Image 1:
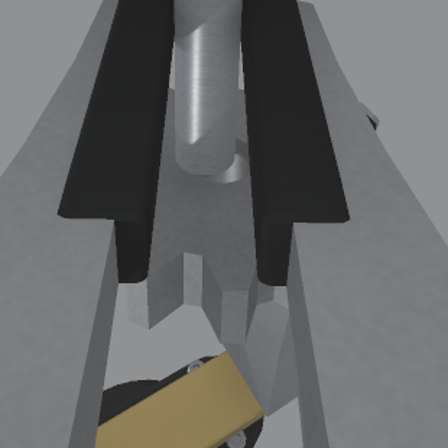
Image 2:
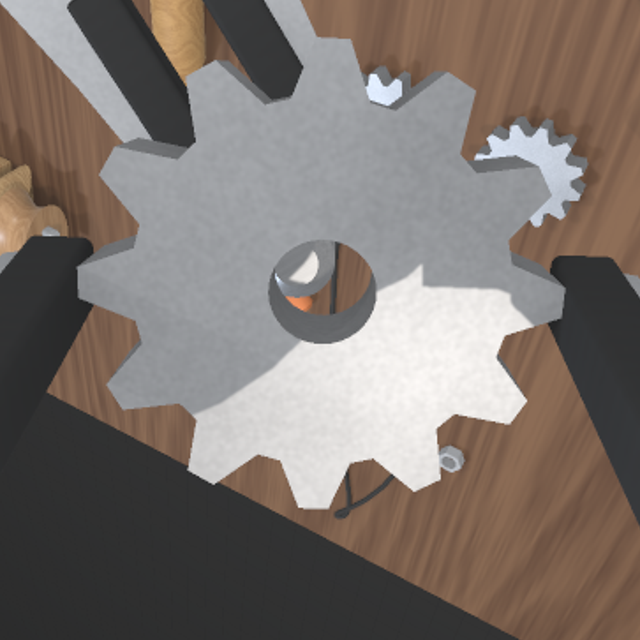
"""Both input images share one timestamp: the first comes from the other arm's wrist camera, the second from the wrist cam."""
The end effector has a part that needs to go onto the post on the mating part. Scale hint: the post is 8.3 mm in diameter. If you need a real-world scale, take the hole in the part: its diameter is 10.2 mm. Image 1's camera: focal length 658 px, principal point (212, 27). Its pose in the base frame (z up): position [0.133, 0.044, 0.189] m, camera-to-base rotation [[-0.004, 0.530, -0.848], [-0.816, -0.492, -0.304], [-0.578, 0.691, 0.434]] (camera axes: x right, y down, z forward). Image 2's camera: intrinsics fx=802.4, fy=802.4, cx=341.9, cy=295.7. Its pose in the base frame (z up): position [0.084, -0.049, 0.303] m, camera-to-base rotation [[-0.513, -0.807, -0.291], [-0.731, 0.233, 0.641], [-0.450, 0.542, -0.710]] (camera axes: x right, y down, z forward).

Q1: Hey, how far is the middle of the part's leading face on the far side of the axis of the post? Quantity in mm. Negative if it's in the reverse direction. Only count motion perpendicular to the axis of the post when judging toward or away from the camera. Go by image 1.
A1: 1.9
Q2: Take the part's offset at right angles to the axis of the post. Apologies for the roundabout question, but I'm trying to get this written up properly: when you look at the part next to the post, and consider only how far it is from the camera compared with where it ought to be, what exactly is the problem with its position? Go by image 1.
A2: It's too far from the camera
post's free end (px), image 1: (204, 165)
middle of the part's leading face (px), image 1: (220, 158)
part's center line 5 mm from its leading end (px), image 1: (220, 184)
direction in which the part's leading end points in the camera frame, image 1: [0.02, -0.87, -0.49]
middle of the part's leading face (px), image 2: (323, 268)
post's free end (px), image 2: (295, 264)
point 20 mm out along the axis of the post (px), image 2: (284, 323)
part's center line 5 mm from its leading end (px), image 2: (322, 281)
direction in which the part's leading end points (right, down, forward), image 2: [-0.01, -0.28, 0.96]
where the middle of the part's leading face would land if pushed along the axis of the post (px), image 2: (323, 268)
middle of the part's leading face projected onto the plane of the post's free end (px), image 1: (220, 157)
